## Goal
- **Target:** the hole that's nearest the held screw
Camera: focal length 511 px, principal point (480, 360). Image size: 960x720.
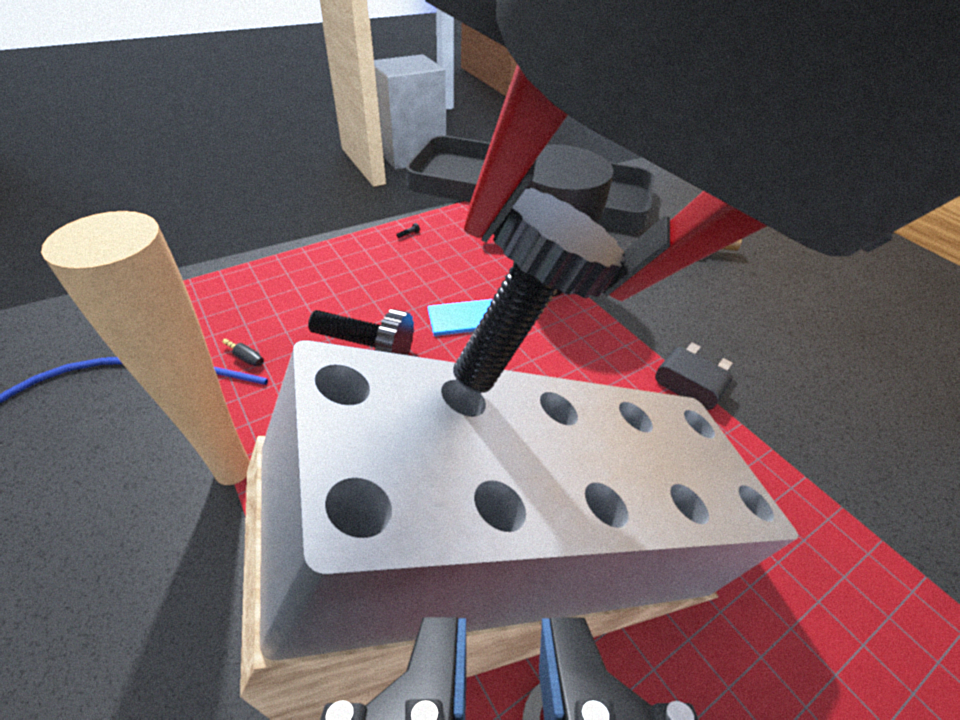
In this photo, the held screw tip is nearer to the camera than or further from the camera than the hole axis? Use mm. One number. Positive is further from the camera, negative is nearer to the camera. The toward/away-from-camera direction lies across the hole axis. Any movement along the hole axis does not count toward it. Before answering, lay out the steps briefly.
Tip at (472, 377), hole at (463, 397)
Gap along the axis ≈ 7.0 mm
Pushed straight in, it lands at (464, 391)
Its miss has a component of 5.7 px further from the camera
Scale that way ≈ 1.76 px/mm
Offset = 5.7 / 1.76 = 3.2 mm
Answer: 3.2
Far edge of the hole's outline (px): (471, 385)
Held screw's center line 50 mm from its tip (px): (545, 260)
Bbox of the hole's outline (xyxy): [441, 379, 485, 416]
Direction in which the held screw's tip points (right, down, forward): [-0.44, 0.70, 0.56]
